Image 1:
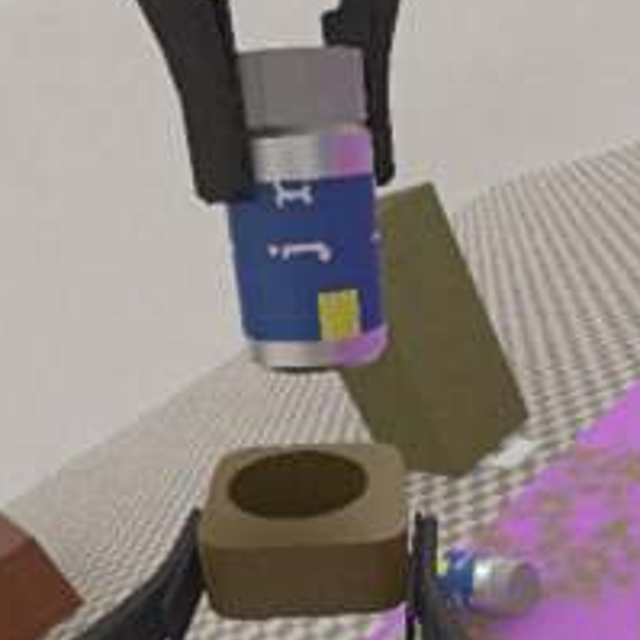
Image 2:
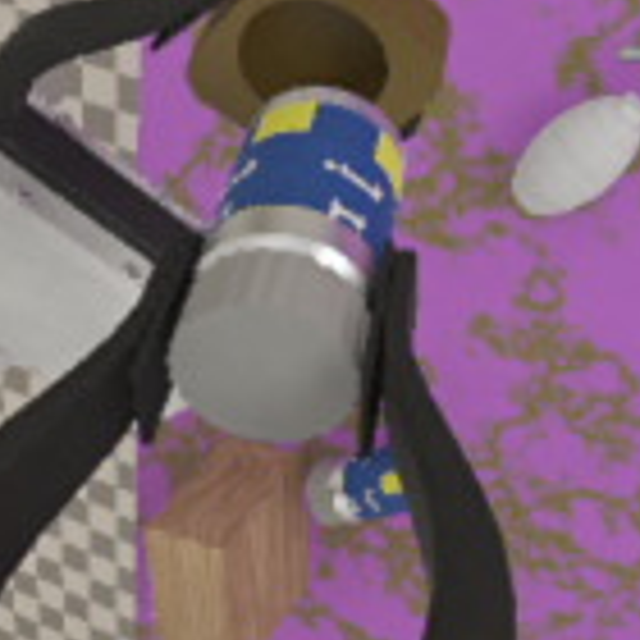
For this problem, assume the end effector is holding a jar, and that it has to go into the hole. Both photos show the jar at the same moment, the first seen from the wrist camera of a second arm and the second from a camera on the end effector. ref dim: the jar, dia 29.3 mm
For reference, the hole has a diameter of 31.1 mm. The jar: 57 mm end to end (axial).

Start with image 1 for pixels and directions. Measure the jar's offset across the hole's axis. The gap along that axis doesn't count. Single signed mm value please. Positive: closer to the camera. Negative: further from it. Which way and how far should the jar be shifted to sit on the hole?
4.8
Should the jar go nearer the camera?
Yes
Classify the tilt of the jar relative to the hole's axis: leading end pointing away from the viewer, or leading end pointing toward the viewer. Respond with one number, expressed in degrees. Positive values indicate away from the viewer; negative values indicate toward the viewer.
-5
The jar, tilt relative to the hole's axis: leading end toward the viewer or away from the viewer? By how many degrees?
5 degrees toward
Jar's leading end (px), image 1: (317, 356)
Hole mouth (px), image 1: (298, 482)
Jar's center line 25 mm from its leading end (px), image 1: (304, 235)
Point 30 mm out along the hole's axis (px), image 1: (287, 353)
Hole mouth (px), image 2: (312, 63)
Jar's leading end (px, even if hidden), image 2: (326, 149)
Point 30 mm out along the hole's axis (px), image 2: (281, 158)
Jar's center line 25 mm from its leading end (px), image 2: (303, 234)
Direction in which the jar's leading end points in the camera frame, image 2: [0.08, -0.56, 0.82]
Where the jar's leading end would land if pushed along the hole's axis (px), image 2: (350, 64)
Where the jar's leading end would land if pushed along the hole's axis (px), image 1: (325, 470)
